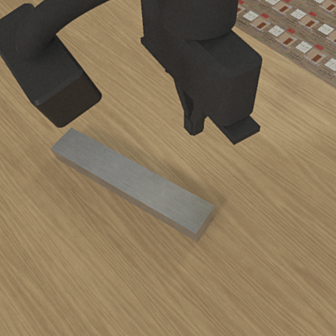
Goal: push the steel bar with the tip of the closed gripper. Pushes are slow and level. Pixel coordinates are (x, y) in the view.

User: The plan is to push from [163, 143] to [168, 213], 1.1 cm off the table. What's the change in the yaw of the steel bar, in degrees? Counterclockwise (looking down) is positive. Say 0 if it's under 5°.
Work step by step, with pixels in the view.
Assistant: In the view, it goes mostly down.
The center of mass is at [130, 180].
The push's line passes right of the center of mass.
Pushing down, right of the center of mass, turns it clockwise.
Answer: -17
